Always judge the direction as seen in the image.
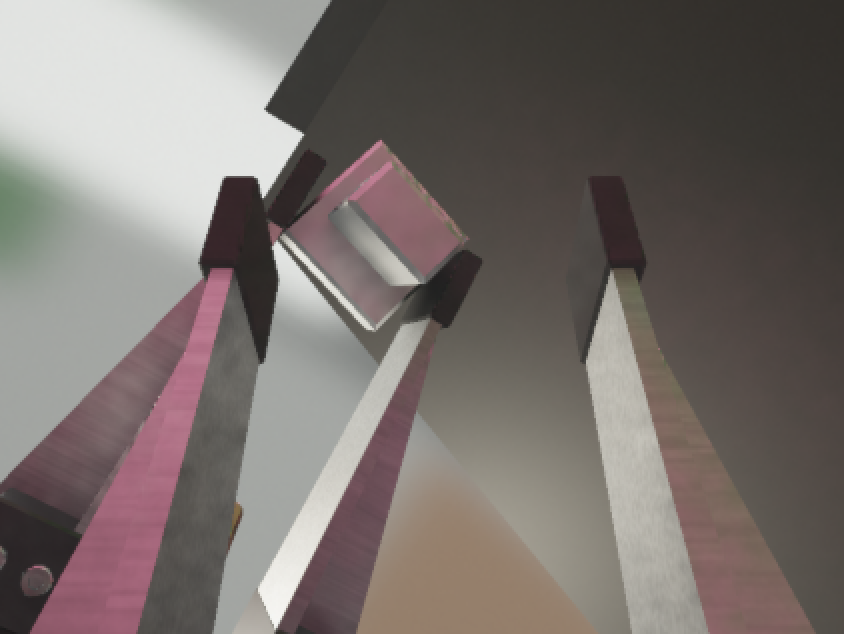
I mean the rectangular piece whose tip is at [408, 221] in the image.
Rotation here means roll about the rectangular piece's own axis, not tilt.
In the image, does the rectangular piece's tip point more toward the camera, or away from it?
toward
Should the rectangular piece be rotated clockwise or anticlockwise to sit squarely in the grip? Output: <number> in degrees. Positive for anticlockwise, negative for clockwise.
16
